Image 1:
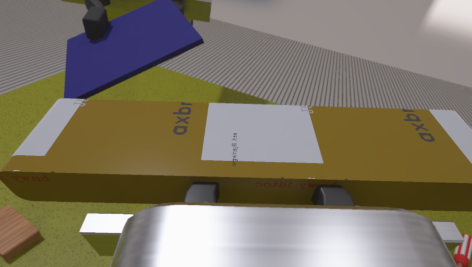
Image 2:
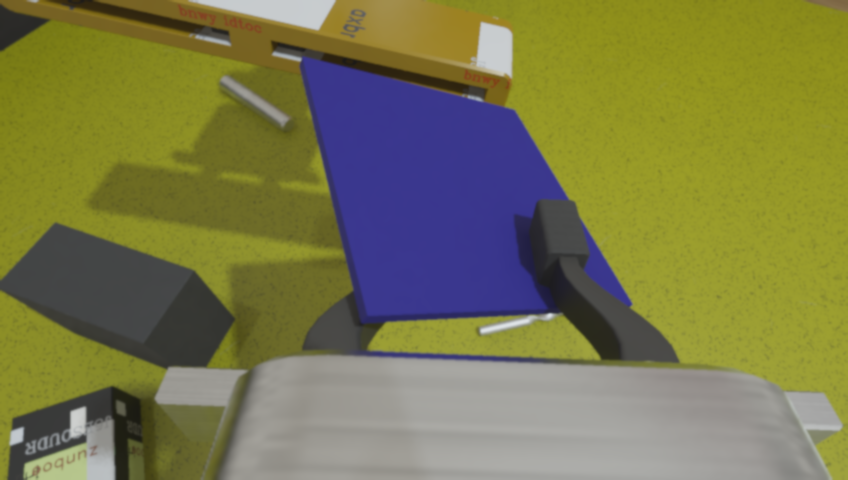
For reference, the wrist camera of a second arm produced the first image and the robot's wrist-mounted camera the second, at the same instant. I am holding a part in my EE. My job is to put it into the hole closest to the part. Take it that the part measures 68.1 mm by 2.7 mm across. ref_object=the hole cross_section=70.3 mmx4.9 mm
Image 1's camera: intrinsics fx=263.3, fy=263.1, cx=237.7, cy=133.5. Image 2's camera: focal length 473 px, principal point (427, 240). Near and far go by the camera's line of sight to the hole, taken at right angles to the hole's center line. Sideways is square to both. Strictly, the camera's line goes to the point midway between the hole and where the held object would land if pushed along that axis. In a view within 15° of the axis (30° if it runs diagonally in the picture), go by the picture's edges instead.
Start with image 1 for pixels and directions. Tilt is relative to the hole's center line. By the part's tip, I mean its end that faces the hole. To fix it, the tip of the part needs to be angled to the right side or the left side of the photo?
It needs to be angled to the left side.

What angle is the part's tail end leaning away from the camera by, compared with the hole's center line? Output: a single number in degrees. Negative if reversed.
13.9

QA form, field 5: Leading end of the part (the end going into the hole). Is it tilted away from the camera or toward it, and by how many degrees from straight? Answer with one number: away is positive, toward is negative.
-13.9°

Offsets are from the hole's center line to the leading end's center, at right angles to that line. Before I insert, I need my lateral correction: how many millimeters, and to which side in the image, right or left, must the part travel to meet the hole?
17.2 mm, right

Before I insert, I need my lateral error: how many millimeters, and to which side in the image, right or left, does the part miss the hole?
17.2 mm, left

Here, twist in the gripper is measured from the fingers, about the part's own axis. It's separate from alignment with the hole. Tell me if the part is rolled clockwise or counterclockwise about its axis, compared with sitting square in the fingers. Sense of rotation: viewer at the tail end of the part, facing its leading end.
Clockwise

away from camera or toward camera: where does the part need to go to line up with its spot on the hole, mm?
away from camera, 1.3 mm

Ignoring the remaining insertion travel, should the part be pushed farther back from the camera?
Yes.

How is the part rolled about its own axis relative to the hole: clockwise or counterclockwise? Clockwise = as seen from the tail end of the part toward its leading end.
Clockwise

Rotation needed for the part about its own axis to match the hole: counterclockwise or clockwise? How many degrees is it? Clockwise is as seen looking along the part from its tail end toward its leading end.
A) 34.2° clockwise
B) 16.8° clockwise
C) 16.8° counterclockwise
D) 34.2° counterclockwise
C

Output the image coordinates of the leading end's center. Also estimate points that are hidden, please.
(136, 72)

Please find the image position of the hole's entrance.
(163, 116)

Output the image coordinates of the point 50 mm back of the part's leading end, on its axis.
(123, 31)

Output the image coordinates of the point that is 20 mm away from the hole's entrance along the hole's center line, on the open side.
(171, 89)

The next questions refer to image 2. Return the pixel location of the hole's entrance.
(379, 72)

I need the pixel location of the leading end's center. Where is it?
(420, 90)

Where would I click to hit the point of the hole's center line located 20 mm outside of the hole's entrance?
(366, 107)

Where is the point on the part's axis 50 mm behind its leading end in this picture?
(482, 227)

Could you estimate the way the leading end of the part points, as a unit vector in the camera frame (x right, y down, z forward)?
[-0.29, -0.79, 0.54]

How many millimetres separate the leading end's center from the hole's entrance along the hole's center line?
19.6 mm

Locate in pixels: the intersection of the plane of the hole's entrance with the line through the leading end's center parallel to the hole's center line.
(428, 55)

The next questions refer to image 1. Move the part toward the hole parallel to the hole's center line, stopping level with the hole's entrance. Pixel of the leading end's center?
(122, 98)
